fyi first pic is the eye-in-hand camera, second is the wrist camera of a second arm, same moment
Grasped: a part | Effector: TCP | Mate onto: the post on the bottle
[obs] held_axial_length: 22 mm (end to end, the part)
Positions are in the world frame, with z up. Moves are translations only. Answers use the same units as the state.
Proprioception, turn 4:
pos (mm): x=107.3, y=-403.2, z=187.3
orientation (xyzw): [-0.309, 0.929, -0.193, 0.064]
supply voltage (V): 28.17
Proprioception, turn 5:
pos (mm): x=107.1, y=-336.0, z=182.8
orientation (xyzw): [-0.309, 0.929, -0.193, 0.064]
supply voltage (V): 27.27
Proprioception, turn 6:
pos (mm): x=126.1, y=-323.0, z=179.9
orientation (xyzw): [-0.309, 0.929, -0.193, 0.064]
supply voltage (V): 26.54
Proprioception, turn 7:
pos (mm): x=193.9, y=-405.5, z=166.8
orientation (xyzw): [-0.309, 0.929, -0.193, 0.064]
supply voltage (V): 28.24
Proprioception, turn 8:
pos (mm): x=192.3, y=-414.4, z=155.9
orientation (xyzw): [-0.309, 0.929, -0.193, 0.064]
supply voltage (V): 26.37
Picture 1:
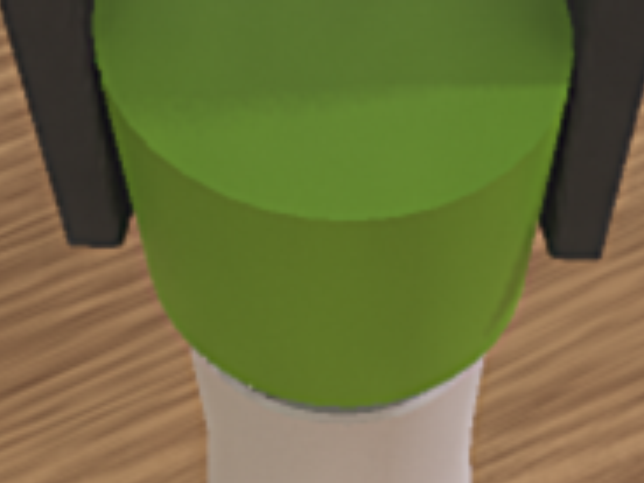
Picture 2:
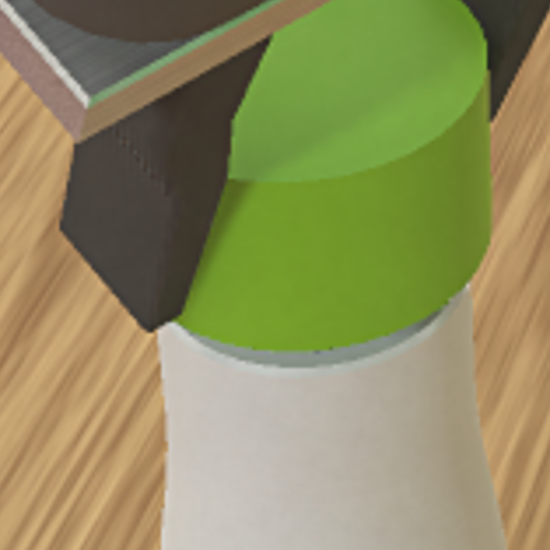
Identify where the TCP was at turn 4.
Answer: x=107.3, y=-403.2, z=187.3
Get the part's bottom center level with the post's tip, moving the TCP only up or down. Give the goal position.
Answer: x=192.3, y=-414.4, z=151.0
